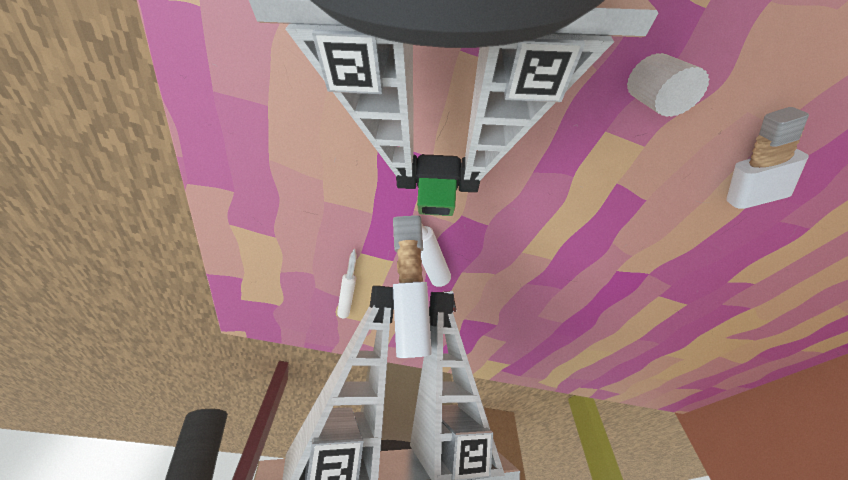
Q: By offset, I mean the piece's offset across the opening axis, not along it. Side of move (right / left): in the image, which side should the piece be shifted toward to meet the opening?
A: Right

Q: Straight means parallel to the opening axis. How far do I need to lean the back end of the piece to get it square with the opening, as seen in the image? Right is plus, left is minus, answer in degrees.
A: -8°

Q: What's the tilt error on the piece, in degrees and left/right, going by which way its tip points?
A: 8° left

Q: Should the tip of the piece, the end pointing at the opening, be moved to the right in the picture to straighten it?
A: Yes
